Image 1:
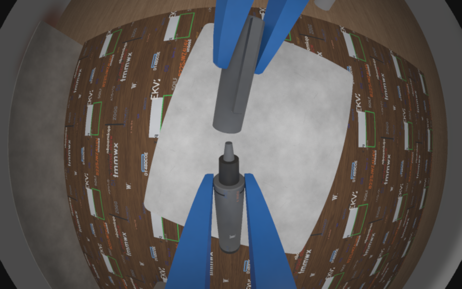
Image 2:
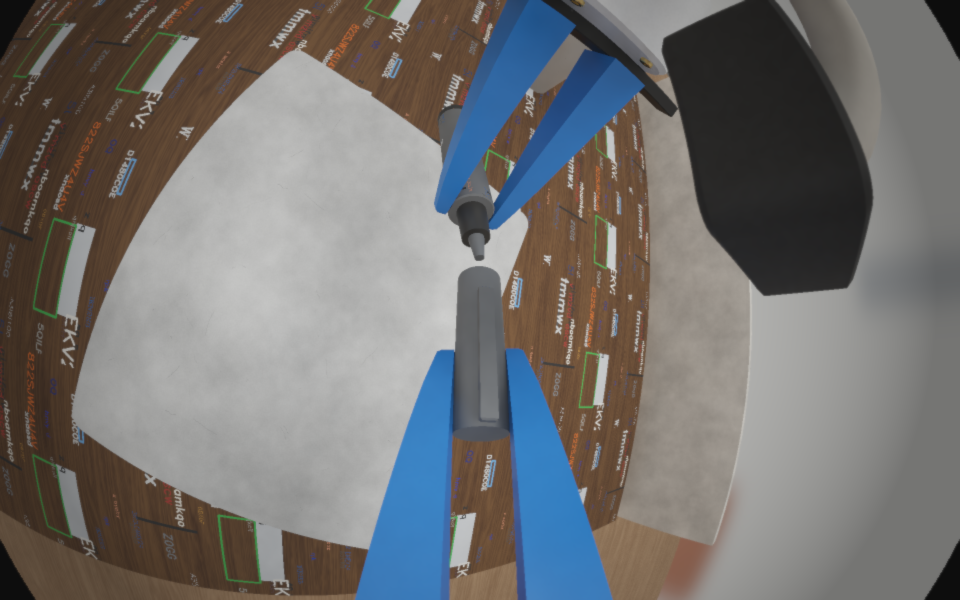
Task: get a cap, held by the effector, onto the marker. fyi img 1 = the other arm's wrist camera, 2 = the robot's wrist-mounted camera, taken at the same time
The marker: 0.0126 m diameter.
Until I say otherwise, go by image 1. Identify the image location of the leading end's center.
(226, 127)
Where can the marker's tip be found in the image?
(228, 142)
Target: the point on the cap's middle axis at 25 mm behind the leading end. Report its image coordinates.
(235, 80)
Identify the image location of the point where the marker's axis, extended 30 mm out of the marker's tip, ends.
(228, 85)
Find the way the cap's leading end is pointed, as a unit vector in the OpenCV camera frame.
[-0.18, 0.86, 0.48]
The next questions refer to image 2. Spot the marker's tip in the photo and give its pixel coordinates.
(479, 258)
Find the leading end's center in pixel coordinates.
(479, 280)
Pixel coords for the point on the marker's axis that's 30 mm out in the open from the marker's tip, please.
(492, 331)
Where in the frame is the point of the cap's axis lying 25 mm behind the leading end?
(479, 338)
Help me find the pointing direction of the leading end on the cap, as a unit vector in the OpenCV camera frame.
[-0.01, -0.77, 0.63]
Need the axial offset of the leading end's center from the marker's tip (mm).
7.4
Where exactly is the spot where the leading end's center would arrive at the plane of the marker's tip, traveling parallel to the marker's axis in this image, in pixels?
(476, 264)
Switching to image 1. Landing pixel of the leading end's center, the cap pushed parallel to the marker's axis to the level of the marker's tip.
(227, 139)
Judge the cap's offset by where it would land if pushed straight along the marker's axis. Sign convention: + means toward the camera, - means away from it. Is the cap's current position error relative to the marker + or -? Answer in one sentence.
The error is -.
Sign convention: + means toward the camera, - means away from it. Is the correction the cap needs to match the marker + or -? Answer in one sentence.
The correction is +.
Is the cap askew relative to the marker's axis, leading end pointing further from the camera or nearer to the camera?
Further
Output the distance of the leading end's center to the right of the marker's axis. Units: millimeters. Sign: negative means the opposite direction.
-0.9
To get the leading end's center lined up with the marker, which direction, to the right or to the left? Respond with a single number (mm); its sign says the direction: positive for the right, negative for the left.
+0.9
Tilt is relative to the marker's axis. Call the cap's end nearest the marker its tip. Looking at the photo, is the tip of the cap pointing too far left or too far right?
It's pointing too far left.
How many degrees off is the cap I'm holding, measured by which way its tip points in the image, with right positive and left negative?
-10°
